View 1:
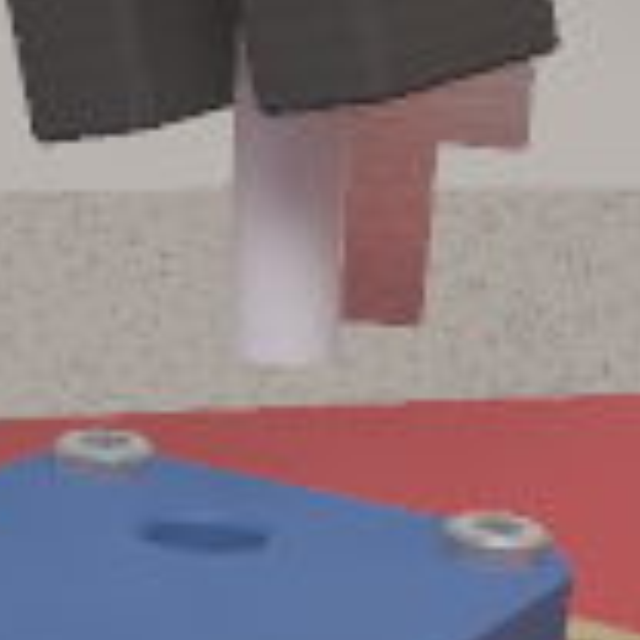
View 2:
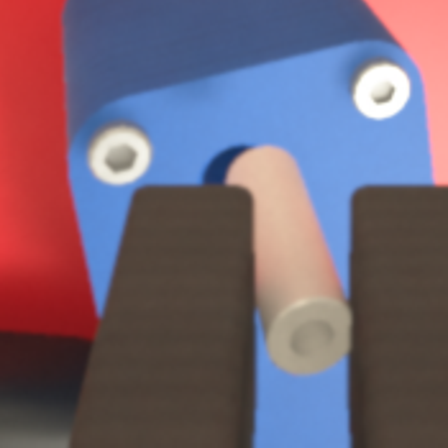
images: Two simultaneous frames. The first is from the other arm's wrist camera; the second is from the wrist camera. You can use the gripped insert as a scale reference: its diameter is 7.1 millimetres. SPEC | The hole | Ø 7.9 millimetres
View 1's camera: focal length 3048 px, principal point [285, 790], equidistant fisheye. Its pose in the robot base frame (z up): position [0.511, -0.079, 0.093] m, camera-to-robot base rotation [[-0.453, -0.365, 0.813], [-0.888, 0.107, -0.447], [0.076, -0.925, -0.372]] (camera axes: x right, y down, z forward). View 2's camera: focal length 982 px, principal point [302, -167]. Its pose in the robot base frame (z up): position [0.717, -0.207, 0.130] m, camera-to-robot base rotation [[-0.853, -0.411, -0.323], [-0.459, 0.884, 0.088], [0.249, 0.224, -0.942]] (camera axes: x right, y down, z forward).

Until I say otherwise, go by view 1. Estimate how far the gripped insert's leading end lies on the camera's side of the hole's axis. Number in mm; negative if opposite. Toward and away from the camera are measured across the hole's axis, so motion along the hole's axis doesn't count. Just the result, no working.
-5.3
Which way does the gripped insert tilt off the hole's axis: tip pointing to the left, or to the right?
right
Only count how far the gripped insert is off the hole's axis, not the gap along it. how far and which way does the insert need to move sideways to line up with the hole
4.2 mm left
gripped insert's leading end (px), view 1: [283, 351]
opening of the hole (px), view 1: [203, 530]
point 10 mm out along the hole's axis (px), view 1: [214, 374]
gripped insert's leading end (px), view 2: [263, 179]
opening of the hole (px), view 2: [239, 181]
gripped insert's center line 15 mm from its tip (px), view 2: [295, 285]
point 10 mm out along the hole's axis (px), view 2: [258, 237]
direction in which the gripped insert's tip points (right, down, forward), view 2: [-0.22, -0.25, 0.94]
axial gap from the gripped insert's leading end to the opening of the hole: 10.5 mm
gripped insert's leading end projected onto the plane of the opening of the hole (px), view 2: [242, 124]
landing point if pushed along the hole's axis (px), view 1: [270, 510]
